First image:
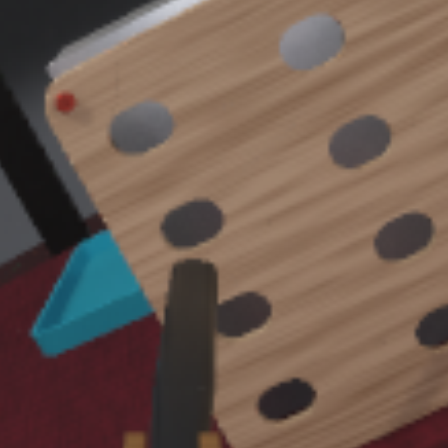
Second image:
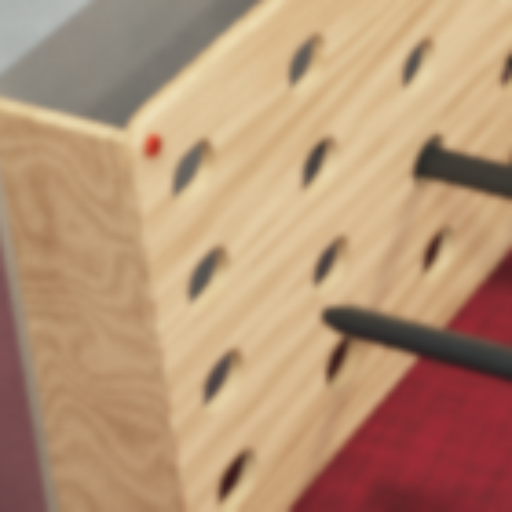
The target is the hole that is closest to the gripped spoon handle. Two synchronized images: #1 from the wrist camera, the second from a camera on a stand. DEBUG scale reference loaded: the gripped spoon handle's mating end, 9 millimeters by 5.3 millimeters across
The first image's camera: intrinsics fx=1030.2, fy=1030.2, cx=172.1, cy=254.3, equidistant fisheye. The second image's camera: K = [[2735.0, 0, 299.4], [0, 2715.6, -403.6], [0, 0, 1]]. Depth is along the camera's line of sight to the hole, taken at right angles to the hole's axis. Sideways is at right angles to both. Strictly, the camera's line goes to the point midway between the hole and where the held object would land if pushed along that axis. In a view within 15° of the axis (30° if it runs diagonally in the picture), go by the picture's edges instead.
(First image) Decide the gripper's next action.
Roll the gripped spoon handle 27 deg anticlockwise, as seen from its back end. Then guide it straight in.
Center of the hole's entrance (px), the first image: [192, 226]
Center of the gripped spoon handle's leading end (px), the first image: [194, 267]
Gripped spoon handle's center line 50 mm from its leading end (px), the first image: [185, 368]
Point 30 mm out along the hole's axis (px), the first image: [193, 270]
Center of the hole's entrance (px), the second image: [208, 277]
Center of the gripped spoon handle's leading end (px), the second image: [327, 313]
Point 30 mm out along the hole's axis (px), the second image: [340, 316]
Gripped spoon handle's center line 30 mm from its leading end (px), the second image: [465, 352]
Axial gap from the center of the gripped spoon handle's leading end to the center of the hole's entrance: 27.1 mm
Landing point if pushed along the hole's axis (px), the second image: [209, 279]
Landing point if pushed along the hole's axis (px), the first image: [193, 227]
